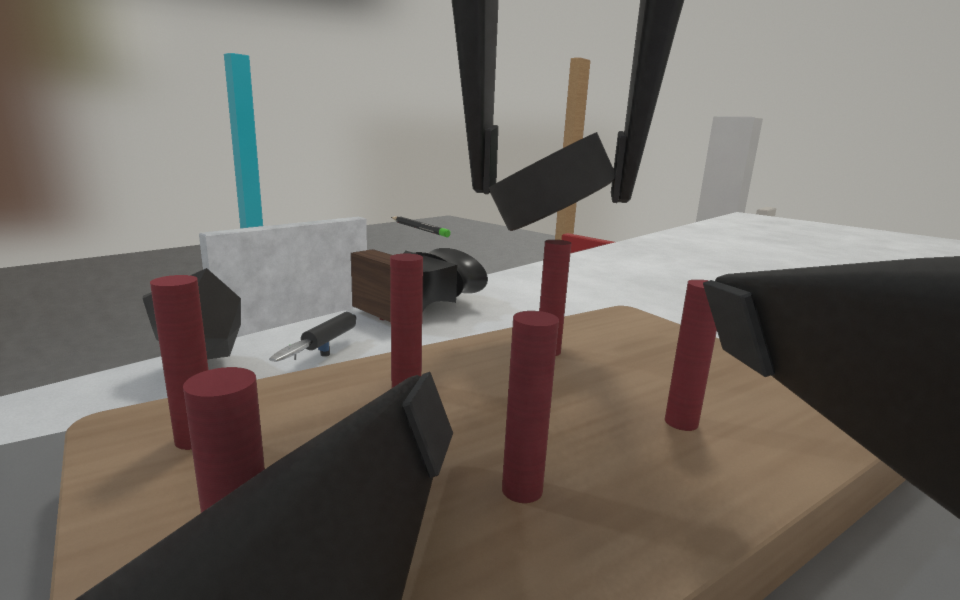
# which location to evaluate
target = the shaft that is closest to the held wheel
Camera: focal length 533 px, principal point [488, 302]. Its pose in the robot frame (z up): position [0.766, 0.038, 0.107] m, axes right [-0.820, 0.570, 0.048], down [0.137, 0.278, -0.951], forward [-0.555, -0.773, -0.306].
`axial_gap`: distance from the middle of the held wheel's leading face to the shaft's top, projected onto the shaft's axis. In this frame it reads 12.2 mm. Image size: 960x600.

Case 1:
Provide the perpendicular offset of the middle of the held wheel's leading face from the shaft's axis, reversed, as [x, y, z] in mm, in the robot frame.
[8.0, 8.3, 0.0]
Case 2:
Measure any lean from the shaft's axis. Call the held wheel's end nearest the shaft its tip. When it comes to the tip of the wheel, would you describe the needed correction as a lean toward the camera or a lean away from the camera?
Away
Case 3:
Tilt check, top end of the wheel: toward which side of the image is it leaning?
Left
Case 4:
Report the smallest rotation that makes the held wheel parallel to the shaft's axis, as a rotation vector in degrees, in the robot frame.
[-22, -20, 0]
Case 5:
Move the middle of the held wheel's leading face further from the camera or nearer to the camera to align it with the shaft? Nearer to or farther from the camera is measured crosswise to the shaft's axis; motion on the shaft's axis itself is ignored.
Nearer
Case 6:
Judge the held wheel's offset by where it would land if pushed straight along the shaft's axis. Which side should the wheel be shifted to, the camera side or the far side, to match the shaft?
The camera side, 11.5 mm.
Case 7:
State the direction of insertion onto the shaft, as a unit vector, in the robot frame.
[0.00, 0.00, -1.00]
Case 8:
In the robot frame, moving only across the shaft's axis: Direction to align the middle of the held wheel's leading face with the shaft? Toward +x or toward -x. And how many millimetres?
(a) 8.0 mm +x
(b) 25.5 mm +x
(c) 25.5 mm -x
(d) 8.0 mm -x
a
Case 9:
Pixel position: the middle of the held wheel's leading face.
[561, 205]
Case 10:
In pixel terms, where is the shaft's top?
[558, 242]
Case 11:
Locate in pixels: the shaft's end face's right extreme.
[571, 243]
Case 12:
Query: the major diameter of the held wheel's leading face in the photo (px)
121 px
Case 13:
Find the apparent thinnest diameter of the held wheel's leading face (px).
8 px
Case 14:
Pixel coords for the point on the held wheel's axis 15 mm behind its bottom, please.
[545, 169]
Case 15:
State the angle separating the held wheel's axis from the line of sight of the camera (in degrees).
86°
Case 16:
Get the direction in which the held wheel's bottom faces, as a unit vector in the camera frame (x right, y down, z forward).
[0.45, 0.88, 0.16]
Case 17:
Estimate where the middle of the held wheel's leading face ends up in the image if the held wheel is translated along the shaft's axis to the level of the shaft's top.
[559, 236]
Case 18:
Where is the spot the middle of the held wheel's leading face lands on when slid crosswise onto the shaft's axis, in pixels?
[561, 209]
